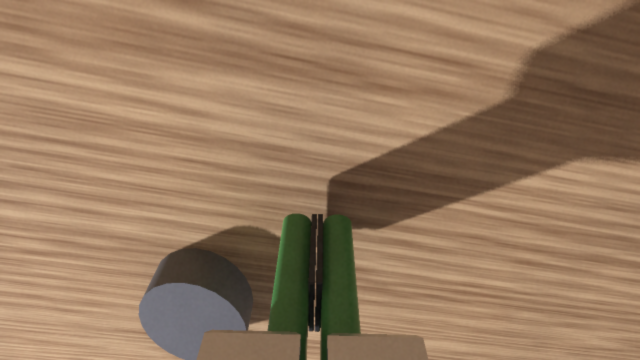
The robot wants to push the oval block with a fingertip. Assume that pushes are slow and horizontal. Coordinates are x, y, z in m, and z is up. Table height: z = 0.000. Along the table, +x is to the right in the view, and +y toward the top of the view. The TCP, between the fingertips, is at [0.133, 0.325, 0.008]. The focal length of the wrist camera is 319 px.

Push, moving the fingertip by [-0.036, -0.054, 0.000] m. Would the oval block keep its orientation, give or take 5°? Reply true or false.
false

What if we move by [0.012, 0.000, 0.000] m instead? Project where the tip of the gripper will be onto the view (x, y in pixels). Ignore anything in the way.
[356, 240]
